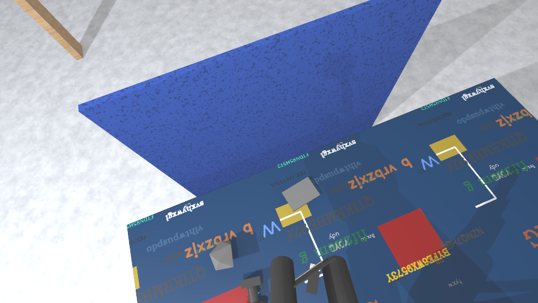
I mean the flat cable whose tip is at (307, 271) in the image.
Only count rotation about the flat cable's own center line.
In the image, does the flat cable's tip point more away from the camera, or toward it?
away
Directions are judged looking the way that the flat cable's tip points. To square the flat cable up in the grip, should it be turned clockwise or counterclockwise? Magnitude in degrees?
clockwise, 31°
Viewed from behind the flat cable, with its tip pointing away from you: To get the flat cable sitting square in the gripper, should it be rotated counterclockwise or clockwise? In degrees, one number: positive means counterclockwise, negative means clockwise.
-31
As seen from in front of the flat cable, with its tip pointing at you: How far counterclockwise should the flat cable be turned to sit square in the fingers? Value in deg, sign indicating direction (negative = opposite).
+31
